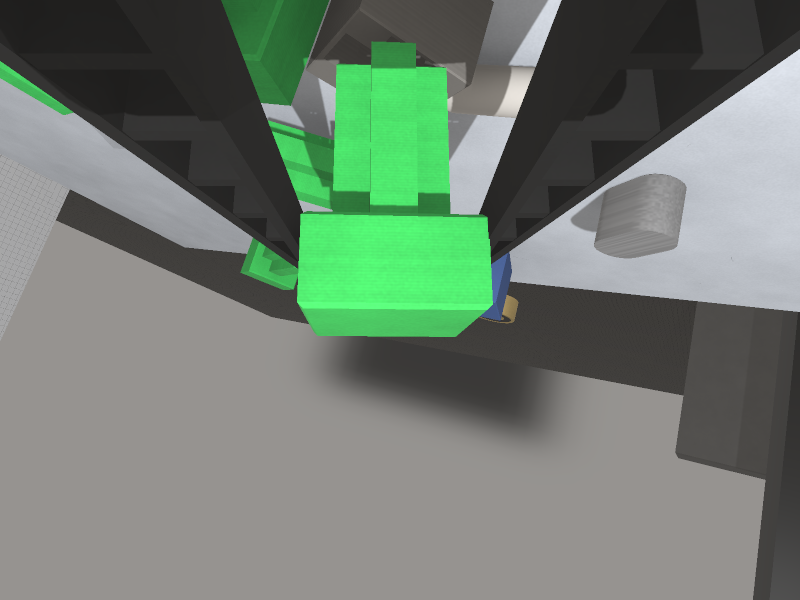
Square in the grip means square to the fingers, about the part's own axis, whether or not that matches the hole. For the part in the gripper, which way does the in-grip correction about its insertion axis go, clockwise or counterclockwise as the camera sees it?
counterclockwise

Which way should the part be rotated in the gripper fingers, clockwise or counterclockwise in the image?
Counterclockwise

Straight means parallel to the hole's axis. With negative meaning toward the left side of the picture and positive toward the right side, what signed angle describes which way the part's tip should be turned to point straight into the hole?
+15°

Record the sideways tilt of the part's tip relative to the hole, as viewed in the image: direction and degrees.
Left, 15°

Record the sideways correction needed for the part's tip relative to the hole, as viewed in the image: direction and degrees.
Right, 15°

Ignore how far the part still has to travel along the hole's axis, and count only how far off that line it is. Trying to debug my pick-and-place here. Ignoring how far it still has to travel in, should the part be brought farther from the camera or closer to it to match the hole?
Farther

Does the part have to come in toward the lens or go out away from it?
out

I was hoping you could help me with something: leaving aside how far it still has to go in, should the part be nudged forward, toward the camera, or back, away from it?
back

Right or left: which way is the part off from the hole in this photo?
It's off to the right.

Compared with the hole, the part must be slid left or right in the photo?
Left

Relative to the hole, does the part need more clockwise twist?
Yes.
